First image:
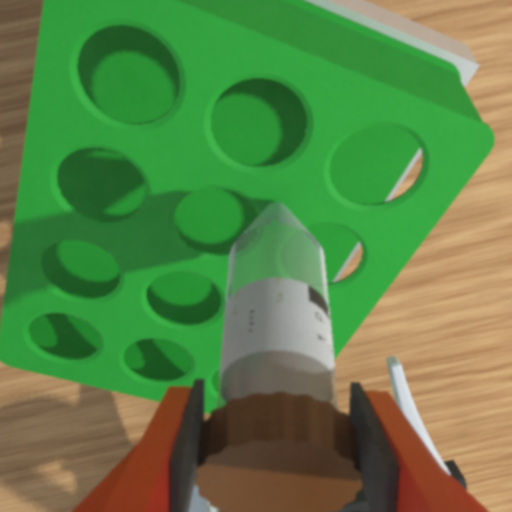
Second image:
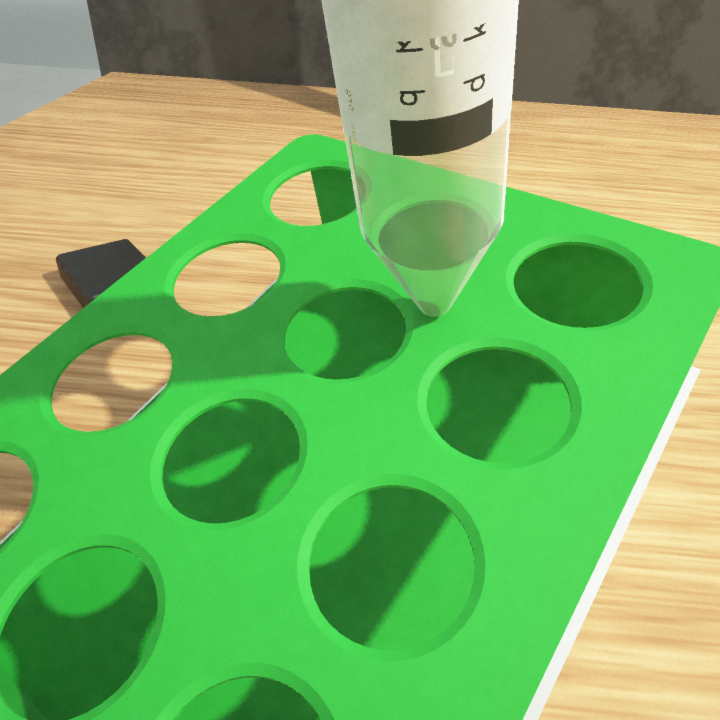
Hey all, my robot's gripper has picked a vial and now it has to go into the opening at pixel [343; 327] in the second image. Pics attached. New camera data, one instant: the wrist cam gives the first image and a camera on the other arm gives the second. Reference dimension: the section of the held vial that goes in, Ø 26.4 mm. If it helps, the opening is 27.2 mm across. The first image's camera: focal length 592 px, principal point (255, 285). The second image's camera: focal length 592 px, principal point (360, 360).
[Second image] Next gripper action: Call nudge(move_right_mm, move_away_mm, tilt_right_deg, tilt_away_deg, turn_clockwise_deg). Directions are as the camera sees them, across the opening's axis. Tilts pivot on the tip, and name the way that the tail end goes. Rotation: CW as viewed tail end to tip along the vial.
nudge(-20.2, -1.0, 0, 0, 0)
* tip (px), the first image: (276, 210)
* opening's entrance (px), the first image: (216, 225)
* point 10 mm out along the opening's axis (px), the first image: (214, 245)
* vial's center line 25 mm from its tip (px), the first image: (276, 264)
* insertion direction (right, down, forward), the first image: [0.02, -0.68, 0.73]
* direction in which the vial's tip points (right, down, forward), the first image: [0.02, -0.69, 0.73]
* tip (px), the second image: (435, 305)
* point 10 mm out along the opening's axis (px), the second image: (336, 294)
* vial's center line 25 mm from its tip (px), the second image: (430, 210)
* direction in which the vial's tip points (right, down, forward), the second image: [0.13, 0.62, 0.77]
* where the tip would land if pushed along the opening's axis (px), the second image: (435, 311)
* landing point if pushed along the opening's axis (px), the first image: (276, 207)
